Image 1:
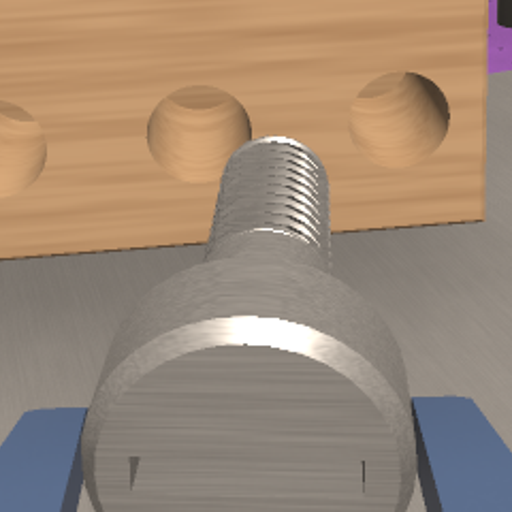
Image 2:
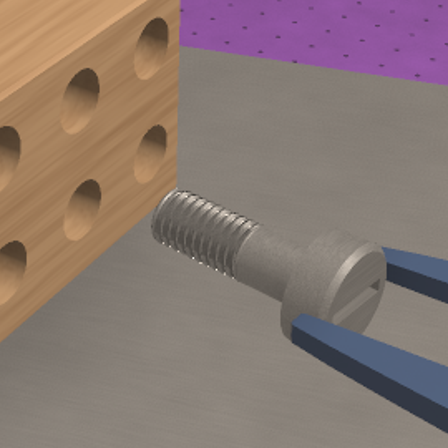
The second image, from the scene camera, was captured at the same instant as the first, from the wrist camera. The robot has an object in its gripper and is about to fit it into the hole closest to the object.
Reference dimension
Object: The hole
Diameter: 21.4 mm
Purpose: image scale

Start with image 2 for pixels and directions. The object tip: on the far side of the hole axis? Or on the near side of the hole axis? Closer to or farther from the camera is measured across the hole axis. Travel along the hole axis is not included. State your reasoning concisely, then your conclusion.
Image 2: tip at [168, 214], hole at [82, 210]
Image 1: tip at [275, 183], hole at [199, 134]
Let g be the gap along the axis, d the offset away from image 2's camera, and s the offset downward in image 2
s ≈ -8.7 mm
In image 2 it looks 26.9 mm out along the axis: 0.88 g + 0.48 d + 0.01 s = 26.9
In image 1 it looks 13.6 mm across the axis (right is positive): 0.81 d - 0.59 s = 13.6
Solving: g = 25.0 mm, d = 10.5 mm
Answer: Far side

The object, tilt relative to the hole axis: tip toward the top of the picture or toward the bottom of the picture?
Up

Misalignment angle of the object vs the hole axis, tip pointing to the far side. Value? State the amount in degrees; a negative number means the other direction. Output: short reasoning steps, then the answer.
Tip at [168, 214]
50 mm back along its center line: [294, 273]
If it were straight, that would be at [304, 264]
The difference has a component of 4.9 px to the near side
At about 1.11 px/mm, that's 4.9 / 1.11 = 4.4 mm
Its back end leans asin(4.4 / 50) = 5° that way, so its tip points to the far side
Answer: 5

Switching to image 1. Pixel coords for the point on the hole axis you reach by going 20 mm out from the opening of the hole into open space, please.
[199, 177]

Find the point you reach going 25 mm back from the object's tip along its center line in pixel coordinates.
[268, 254]

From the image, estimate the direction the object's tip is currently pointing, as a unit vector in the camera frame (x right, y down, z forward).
[0.02, -0.27, 0.96]

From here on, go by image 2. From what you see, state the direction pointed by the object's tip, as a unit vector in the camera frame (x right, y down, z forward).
[-0.76, -0.37, 0.53]

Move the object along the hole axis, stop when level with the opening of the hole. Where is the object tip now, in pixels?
[106, 191]

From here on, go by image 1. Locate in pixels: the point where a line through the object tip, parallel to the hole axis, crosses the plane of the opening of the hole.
[266, 130]
